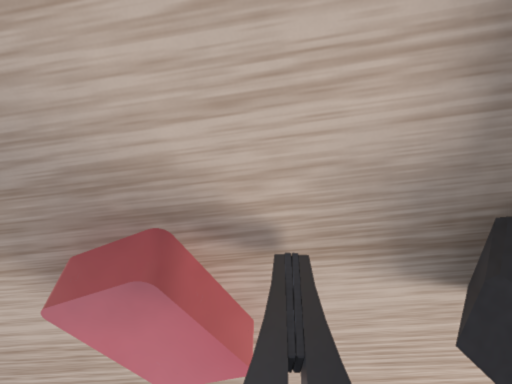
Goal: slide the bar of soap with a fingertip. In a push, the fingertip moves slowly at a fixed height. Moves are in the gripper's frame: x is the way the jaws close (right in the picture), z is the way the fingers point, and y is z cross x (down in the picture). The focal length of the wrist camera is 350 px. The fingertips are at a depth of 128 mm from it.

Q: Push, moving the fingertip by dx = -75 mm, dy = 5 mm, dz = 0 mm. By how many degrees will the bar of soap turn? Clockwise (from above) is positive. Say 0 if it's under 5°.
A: -41

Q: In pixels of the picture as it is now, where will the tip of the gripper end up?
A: (91, 266)

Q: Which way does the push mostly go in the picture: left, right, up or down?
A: left

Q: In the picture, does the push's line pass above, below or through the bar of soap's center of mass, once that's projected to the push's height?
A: Above it
